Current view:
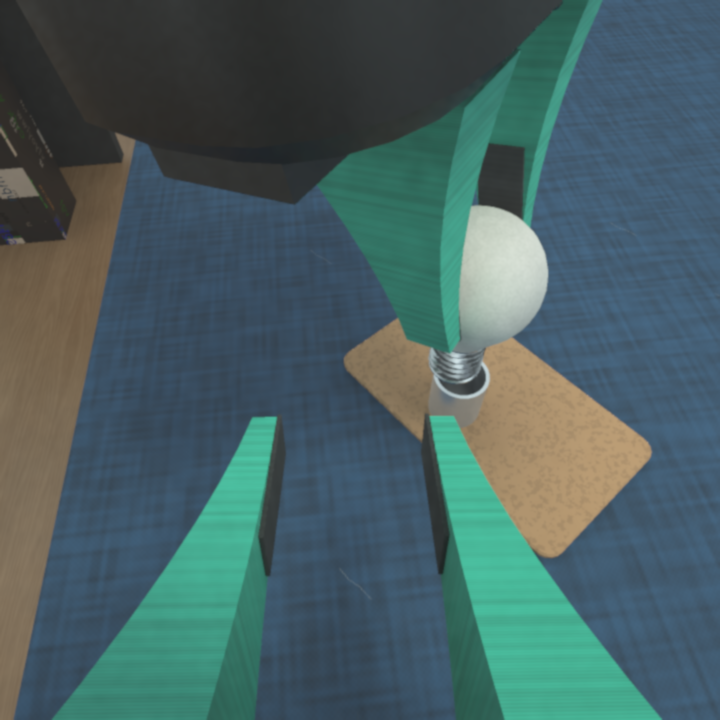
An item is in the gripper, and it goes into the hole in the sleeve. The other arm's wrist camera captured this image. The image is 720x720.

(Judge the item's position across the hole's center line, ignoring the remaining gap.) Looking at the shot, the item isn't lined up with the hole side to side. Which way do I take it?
Right
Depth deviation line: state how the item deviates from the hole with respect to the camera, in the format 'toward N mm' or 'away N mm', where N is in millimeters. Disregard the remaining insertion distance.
toward 10 mm
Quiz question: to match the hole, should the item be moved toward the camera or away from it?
Away from it
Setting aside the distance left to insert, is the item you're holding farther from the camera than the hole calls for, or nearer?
Nearer
